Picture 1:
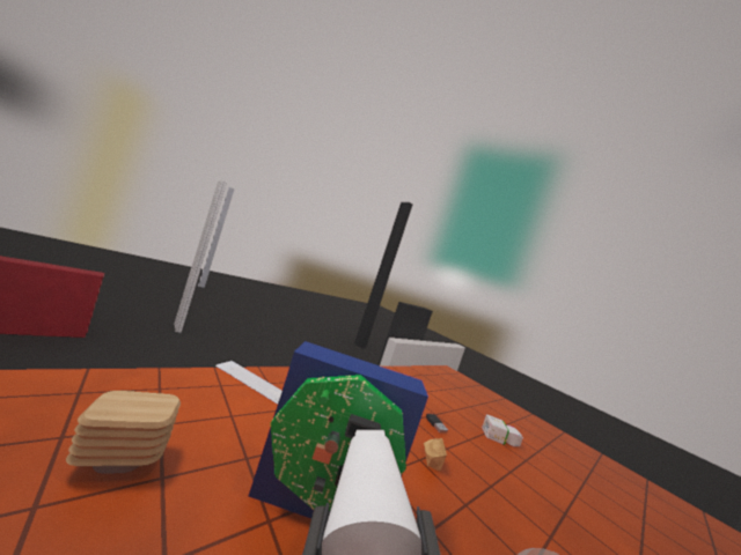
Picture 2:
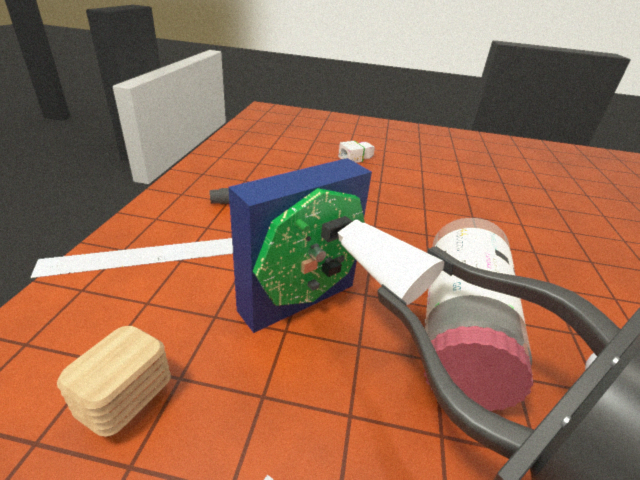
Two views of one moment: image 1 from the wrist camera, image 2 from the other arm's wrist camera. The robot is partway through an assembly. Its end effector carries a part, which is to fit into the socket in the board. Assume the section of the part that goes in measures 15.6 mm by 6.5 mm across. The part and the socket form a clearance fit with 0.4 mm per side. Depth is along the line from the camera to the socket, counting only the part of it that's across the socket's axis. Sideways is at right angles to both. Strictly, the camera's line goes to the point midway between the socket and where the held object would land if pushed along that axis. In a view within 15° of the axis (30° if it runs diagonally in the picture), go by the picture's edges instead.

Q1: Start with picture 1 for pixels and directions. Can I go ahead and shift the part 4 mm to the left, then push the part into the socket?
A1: Not yet. Swing the part's rear end 3° to the left, pivoting on its tip. Turn it 17° clockwise, as seen from its rear end. Then make that move, and guide it straight in.

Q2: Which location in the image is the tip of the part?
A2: (370, 435)

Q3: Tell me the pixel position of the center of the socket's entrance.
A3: (362, 433)

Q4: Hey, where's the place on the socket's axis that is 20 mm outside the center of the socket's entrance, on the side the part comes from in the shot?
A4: (360, 458)

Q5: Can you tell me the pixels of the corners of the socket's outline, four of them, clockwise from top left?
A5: (351, 422), (378, 432), (374, 443), (347, 434)

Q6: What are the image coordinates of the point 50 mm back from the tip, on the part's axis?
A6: (371, 523)

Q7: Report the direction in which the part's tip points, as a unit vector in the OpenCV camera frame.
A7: [-0.01, -0.06, 1.00]

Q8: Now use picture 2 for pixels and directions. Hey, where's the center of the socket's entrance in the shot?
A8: (340, 231)

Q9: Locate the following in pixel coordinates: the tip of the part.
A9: (347, 229)

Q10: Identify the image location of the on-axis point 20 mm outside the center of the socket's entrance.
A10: (362, 248)

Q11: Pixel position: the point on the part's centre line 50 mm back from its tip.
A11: (410, 274)

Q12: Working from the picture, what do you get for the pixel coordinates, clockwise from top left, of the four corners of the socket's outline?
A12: (330, 230), (351, 223), (349, 232), (329, 240)

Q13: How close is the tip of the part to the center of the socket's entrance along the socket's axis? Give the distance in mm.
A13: 2 mm

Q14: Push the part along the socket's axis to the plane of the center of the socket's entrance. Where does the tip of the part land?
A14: (345, 228)

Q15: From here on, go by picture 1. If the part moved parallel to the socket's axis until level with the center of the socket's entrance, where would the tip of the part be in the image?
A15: (370, 433)
